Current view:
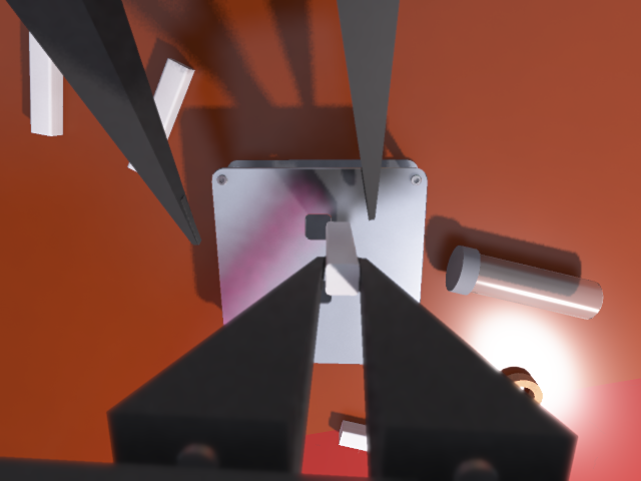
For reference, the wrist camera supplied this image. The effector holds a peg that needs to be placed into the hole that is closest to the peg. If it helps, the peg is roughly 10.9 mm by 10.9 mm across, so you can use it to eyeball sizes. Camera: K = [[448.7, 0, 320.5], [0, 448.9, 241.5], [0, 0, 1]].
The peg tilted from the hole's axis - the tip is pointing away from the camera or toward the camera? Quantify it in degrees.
1° away

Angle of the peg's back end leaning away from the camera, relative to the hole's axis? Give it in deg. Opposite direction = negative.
-1
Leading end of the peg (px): (338, 233)
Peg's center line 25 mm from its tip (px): (339, 250)
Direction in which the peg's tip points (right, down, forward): [0.01, -0.28, 0.96]
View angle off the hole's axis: 16°
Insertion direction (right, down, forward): [0.06, -0.30, 0.95]
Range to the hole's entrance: 21.2 cm
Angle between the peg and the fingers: 2°
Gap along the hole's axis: 9 mm
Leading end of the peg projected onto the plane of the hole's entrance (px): (338, 228)
